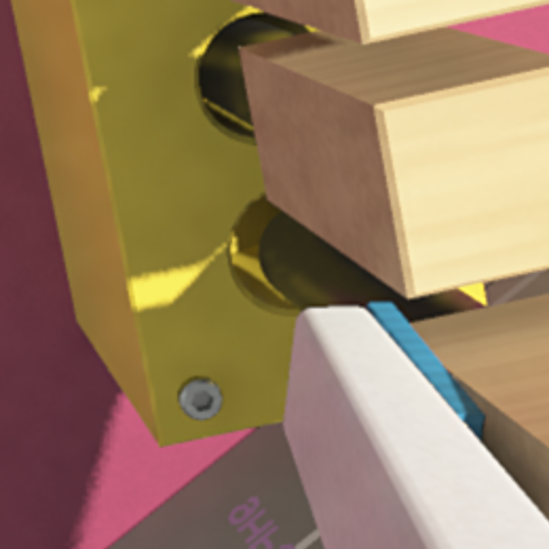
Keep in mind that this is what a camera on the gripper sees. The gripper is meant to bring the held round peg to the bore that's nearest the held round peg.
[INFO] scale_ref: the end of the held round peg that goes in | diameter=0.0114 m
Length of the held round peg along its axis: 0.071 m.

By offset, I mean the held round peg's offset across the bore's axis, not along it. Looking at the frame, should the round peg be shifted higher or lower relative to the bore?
Lower
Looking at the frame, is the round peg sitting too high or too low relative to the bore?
Too high
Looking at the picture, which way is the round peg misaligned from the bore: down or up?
Up
